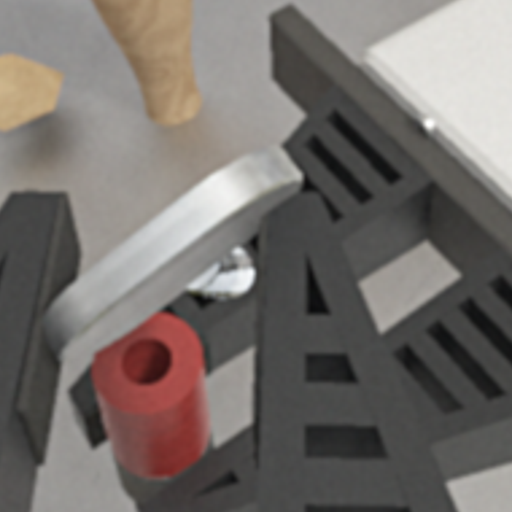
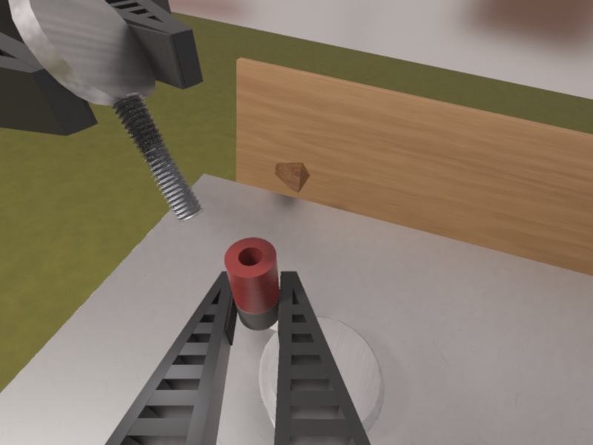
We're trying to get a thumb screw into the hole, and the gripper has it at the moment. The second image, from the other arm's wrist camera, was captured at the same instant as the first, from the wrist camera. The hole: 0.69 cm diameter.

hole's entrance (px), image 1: [147, 361]
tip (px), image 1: [228, 272]
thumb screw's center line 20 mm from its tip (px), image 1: [200, 262]
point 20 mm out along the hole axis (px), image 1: [130, 276]
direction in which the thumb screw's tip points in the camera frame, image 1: [0.11, 0.30, 0.95]
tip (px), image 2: [191, 215]
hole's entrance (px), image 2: [250, 256]
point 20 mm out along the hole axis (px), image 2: [240, 202]
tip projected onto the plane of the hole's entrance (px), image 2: [213, 282]
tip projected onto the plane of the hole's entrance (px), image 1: [238, 375]
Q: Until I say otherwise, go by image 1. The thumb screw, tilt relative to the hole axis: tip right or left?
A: right
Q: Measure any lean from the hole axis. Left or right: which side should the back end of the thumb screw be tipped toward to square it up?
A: Right
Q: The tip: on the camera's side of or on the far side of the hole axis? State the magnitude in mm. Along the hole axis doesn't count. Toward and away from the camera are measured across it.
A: 4.4 mm to the camera's side
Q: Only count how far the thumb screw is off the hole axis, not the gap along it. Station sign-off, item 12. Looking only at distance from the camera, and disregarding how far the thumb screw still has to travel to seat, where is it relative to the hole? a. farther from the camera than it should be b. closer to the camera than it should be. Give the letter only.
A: b
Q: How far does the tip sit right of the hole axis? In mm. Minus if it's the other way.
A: +11.6
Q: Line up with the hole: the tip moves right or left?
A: left
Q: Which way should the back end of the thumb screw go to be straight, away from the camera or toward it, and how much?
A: Away from the camera, 29.6 degrees.
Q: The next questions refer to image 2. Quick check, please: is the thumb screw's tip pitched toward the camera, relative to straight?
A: Yes
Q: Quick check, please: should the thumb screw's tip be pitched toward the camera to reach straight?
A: No
